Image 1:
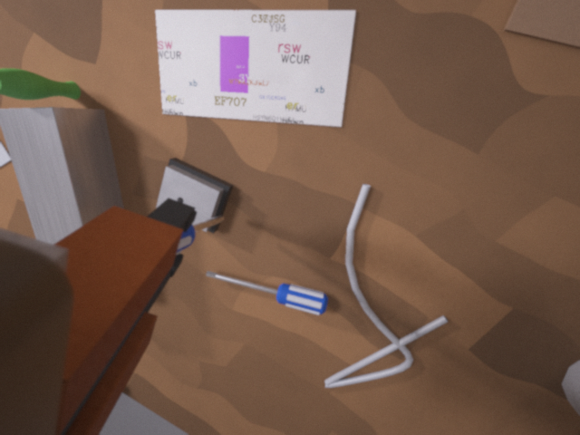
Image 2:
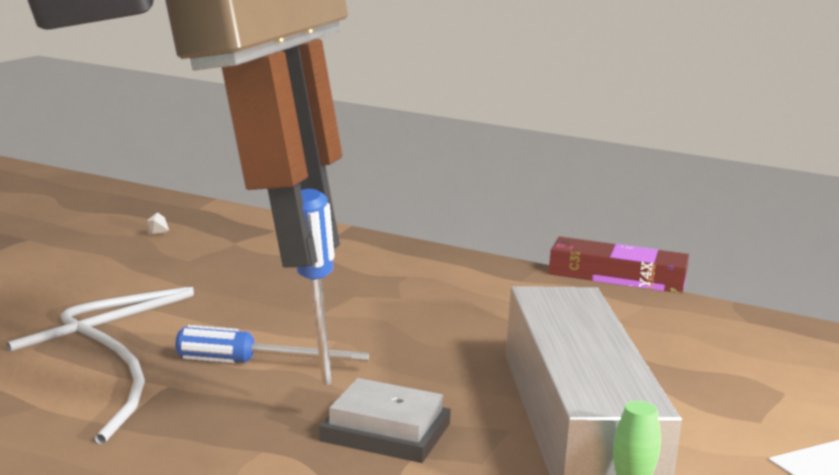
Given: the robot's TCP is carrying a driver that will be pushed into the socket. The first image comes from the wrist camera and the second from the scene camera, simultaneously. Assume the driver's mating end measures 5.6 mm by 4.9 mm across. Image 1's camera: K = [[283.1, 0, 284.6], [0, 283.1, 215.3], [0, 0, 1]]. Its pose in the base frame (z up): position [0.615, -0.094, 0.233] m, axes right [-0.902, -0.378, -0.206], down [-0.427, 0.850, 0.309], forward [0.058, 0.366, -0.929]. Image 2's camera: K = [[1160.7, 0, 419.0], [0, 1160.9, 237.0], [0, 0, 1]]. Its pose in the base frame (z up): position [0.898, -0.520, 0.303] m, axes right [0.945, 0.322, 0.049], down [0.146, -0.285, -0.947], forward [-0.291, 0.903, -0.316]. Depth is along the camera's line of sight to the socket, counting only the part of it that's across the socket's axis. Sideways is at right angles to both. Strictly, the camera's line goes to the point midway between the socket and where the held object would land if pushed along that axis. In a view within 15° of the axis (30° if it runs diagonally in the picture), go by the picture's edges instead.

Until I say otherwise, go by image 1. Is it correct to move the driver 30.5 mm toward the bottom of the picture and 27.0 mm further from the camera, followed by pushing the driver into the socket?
Not yet. That move goes the wrong way. Swing the driver's tail end 7 degrees toward the bottom of the picture and 11 degrees further from the camera, pivoting on its tip. Move the driver 30.5 mm toward the top of the picture and 27.0 mm further from the camera. Then guide it straight in.
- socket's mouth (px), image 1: [180, 200]
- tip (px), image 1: [221, 218]
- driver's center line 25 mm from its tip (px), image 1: [210, 222]
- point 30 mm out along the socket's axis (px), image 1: [159, 210]
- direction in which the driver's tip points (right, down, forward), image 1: [0.10, -0.11, 0.99]
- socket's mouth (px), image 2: [398, 400]
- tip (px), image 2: [326, 382]
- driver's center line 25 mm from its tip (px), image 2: [322, 345]
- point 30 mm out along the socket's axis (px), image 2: [400, 349]
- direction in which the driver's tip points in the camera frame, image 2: [0.04, 0.86, 0.52]
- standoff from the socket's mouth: 4.1 mm
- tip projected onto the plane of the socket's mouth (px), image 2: [326, 389]
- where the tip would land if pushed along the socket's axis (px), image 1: [223, 217]

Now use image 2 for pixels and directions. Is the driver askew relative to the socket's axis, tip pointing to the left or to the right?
right

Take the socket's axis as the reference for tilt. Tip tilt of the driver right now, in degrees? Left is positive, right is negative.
-5°
